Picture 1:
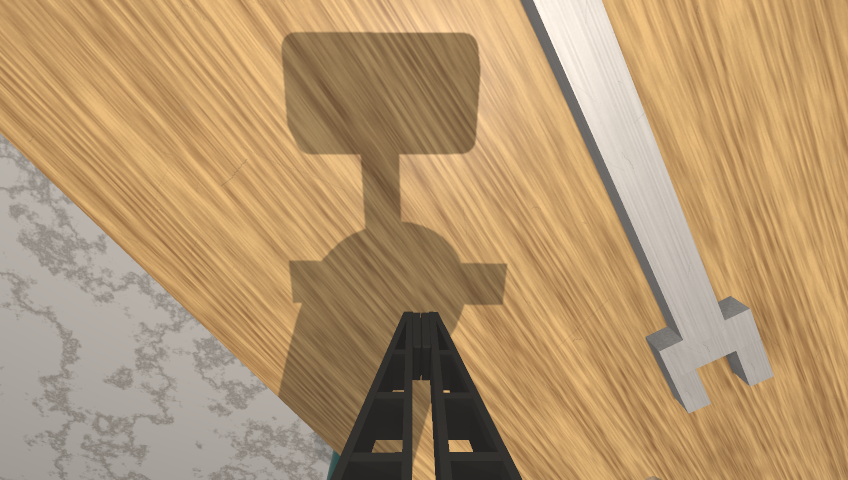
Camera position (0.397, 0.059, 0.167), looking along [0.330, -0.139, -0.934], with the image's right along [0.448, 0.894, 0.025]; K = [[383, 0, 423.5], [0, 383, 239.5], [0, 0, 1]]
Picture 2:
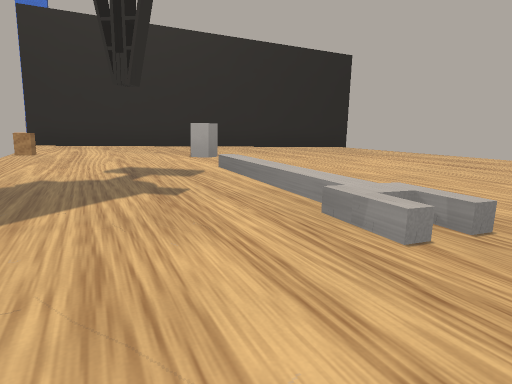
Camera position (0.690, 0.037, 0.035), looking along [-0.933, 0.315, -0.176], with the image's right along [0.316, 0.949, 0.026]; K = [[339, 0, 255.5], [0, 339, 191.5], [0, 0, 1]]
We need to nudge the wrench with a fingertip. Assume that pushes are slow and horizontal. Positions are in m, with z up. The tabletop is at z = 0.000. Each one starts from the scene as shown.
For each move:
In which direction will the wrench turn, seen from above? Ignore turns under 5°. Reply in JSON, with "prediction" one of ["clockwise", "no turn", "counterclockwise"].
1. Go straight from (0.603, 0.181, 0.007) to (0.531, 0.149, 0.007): {"prediction": "no turn"}
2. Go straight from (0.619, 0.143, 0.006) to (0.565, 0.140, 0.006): {"prediction": "no turn"}
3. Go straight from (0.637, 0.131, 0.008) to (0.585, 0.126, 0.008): {"prediction": "no turn"}
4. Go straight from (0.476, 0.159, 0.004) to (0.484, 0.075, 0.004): {"prediction": "counterclockwise"}
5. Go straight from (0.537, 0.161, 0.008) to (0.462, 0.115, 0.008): {"prediction": "no turn"}
